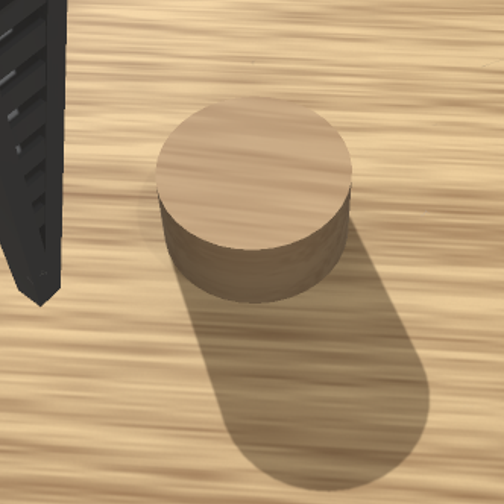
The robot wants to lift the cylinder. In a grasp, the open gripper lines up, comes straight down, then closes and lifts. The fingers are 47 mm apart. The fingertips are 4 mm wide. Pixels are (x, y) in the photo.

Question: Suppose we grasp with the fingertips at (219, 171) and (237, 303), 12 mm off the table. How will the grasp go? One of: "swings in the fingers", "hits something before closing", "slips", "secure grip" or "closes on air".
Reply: hits something before closing
